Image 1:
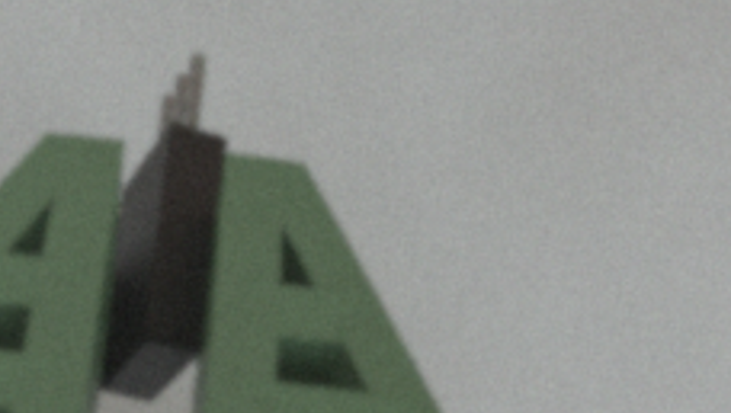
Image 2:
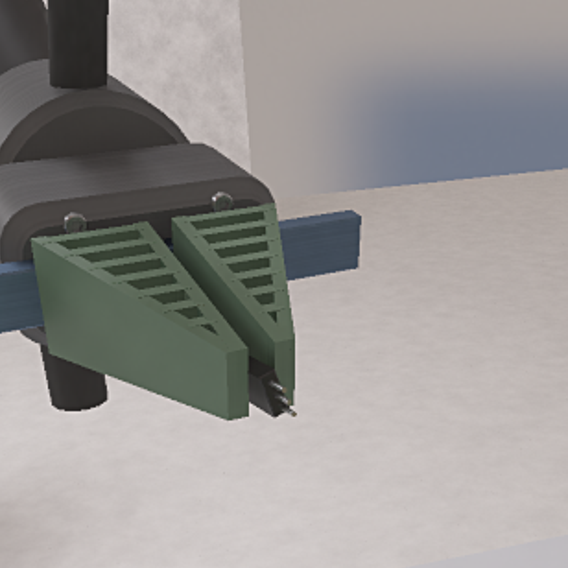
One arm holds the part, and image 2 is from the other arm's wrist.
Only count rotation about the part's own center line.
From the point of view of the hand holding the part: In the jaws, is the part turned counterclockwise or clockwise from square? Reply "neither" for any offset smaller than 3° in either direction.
clockwise
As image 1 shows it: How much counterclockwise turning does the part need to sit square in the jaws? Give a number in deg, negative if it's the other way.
17
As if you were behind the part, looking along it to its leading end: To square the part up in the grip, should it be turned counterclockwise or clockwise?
counterclockwise
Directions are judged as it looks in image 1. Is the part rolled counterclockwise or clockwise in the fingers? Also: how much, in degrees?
clockwise, 17°
